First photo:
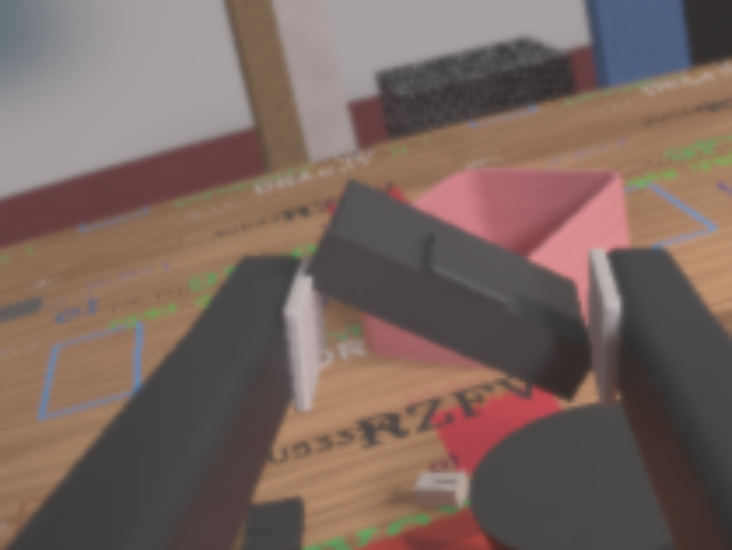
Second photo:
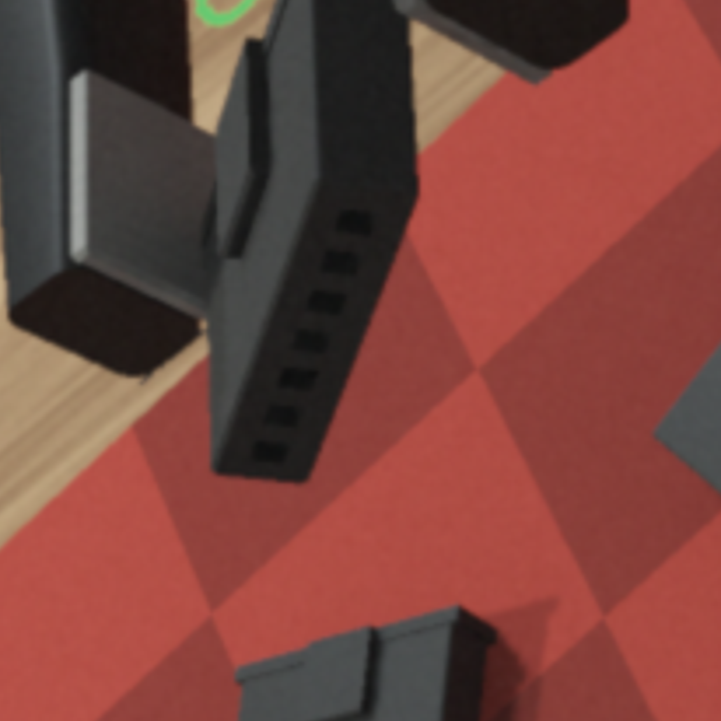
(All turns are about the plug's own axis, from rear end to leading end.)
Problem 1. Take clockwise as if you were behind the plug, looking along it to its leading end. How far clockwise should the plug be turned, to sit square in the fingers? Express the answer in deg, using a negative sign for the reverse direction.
-28

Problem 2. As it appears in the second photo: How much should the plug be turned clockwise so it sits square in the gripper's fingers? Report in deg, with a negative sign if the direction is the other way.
+28

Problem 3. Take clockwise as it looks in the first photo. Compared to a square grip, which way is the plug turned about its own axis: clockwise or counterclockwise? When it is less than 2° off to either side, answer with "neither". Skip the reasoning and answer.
clockwise

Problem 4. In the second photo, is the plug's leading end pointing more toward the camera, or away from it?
toward
